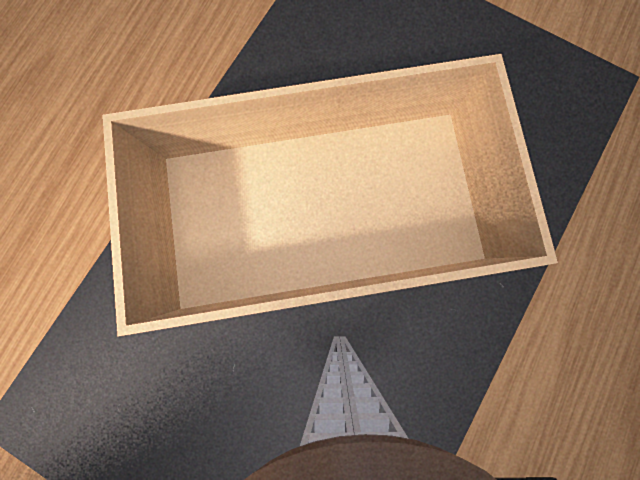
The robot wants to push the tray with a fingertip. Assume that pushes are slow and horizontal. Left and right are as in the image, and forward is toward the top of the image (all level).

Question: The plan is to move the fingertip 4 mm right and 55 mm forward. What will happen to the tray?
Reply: It slides, and turns counterclockwise by about 5° (seen from above).
